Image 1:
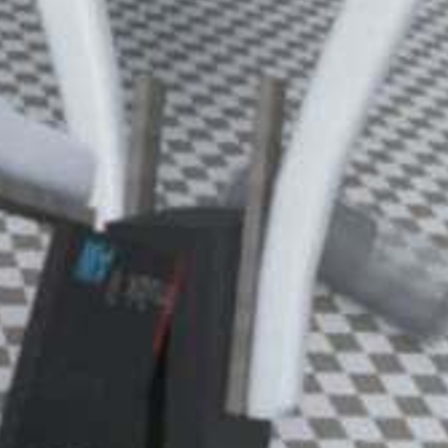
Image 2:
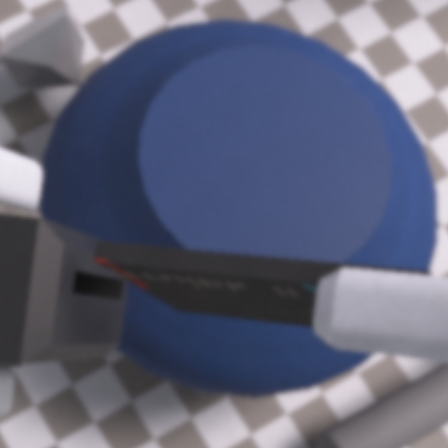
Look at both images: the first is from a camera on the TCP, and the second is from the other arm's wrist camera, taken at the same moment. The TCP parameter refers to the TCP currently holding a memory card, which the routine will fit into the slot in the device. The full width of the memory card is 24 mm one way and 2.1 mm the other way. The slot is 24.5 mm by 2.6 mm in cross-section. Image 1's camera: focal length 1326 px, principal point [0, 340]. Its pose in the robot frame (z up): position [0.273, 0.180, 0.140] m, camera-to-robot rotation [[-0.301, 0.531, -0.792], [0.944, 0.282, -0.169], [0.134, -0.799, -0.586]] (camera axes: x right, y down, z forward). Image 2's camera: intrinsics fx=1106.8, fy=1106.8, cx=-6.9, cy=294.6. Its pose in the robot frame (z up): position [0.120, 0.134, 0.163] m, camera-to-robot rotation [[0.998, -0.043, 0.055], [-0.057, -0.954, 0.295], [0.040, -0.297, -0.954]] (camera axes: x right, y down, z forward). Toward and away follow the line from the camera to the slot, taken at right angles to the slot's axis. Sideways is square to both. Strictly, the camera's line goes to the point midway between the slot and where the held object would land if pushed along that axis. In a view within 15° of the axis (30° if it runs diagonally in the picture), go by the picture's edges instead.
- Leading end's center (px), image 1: [150, 352]
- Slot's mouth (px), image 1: [156, 388]
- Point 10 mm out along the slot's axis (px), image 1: [124, 405]
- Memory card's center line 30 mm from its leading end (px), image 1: [40, 339]
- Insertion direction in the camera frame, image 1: [0.49, -0.16, 0.86]
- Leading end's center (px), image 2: [140, 278]
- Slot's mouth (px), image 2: [100, 286]
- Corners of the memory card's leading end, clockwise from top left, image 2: [96, 240], [180, 294], [176, 311], [92, 261]
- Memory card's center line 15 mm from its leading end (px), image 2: [274, 293]
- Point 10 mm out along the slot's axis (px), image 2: [185, 297]
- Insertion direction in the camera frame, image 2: [-0.94, -0.13, 0.32]
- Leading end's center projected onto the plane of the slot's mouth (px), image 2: [89, 272]
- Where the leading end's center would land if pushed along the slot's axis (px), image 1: [168, 344]
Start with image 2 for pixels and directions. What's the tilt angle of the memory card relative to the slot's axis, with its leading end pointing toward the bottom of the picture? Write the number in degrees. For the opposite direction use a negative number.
1
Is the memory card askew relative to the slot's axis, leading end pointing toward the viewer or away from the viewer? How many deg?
Away, 12 degrees
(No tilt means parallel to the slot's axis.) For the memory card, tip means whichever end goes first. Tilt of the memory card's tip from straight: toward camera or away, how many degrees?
Away, 12°
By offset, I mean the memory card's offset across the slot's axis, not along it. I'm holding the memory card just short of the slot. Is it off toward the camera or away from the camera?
It's off toward the camera.
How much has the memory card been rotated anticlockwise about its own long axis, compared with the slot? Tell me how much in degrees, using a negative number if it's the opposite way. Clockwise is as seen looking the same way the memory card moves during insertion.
-9
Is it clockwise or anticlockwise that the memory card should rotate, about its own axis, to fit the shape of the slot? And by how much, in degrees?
Anticlockwise, 9 degrees
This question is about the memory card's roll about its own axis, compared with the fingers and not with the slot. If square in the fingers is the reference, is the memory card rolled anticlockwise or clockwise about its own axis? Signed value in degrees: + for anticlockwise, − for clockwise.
-9
